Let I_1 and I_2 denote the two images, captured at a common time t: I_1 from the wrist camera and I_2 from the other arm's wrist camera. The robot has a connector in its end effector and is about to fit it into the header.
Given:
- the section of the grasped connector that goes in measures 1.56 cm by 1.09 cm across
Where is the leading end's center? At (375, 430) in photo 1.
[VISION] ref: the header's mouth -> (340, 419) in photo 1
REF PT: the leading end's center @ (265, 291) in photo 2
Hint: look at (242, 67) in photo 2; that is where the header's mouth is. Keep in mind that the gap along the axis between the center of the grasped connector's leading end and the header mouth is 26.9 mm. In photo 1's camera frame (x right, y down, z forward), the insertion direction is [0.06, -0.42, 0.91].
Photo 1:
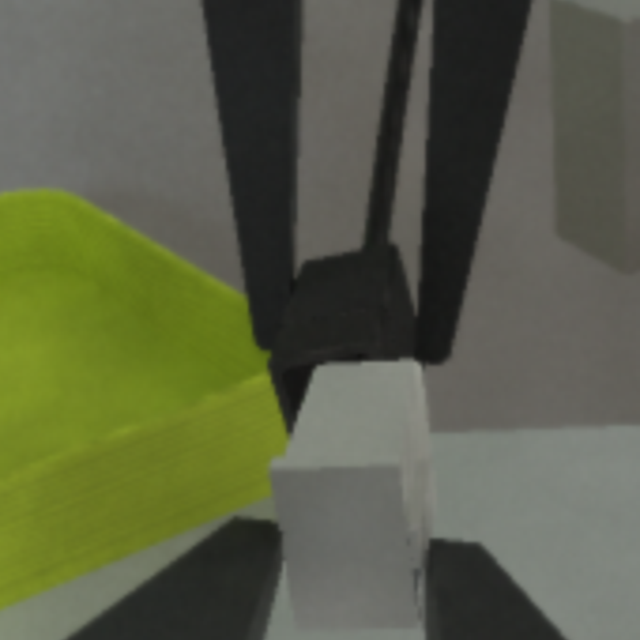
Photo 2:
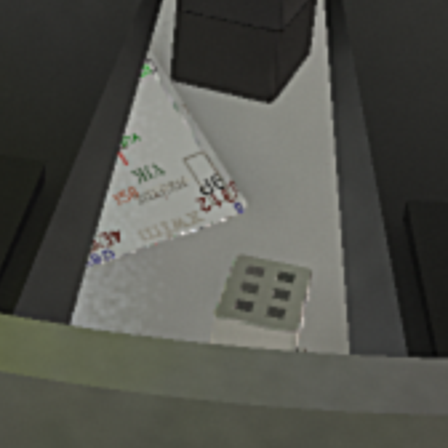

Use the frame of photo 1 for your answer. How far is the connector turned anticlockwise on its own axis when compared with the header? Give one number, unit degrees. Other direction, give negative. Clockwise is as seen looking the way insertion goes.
-8

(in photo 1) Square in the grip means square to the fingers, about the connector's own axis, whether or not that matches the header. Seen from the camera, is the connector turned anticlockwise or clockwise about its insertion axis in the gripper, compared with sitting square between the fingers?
Anticlockwise

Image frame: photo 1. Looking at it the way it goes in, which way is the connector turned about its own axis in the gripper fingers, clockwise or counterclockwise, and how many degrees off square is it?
12° counterclockwise

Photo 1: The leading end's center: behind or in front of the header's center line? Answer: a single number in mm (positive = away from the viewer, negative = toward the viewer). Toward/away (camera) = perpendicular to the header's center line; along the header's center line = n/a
-14.1
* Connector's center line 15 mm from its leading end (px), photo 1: (356, 507)
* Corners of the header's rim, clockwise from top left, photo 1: (279, 369), (369, 352), (401, 467), (313, 482)
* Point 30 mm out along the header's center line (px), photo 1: (311, 552)
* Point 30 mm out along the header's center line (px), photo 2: (223, 250)
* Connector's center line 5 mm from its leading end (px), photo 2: (260, 319)
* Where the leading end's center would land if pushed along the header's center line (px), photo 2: (287, 116)
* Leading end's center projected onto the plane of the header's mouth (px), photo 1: (394, 322)

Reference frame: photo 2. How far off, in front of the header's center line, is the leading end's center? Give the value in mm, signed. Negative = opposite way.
13.2

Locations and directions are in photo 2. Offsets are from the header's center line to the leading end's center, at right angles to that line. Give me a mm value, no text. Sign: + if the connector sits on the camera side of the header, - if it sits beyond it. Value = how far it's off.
13.2
